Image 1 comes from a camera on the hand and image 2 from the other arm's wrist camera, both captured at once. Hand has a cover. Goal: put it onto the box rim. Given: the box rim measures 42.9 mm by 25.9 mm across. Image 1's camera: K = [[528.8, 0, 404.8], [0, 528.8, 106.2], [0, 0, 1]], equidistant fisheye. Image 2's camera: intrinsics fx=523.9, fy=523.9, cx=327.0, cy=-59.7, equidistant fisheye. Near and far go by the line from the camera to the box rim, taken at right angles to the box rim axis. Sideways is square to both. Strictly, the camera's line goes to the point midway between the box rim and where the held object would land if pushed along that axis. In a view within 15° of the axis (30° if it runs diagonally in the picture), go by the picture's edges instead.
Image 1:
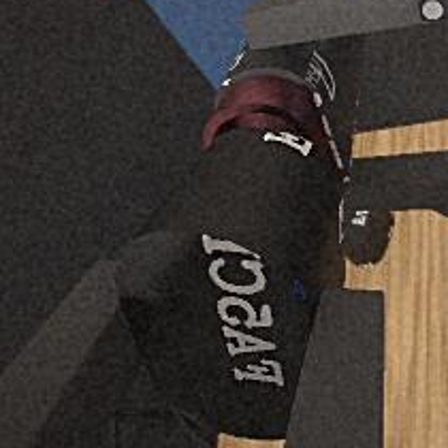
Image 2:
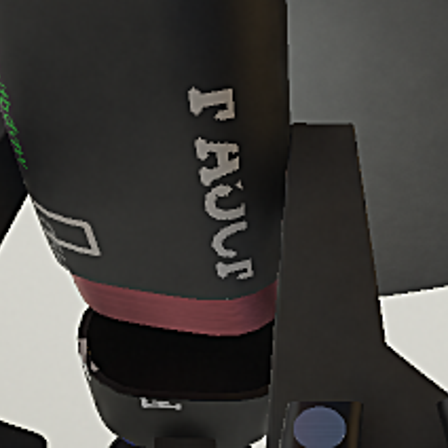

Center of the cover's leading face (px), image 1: (271, 232)
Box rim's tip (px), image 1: (271, 181)
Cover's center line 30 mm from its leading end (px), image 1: (227, 334)
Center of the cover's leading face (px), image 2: (187, 340)
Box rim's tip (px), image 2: (179, 277)
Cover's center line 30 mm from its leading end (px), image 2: (186, 393)
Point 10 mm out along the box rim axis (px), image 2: (187, 306)
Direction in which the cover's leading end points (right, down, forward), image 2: [0.18, -0.95, -0.25]
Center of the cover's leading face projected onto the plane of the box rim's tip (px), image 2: (171, 292)
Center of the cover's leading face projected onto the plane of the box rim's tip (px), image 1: (286, 176)

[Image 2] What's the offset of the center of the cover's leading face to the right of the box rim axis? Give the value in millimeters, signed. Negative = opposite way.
-2.4

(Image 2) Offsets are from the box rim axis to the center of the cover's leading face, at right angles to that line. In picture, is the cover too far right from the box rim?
No

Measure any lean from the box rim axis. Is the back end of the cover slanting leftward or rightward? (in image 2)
It slants leftward.

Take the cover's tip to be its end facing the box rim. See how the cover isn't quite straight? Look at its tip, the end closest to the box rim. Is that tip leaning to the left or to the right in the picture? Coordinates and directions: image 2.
Right

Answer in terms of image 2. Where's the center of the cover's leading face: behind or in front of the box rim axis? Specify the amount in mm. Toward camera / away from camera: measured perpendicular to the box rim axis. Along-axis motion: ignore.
In front, 3.3 mm

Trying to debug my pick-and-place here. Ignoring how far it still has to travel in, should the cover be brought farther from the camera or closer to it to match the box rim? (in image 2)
Farther

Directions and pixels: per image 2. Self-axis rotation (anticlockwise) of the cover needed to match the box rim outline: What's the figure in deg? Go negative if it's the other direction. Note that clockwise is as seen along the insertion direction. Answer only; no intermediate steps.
+13.7

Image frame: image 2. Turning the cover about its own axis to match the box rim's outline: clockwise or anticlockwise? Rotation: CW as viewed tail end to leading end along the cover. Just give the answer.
Anticlockwise

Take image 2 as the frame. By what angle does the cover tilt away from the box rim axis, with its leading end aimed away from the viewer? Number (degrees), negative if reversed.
-4.9

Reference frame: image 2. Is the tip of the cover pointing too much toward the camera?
Yes
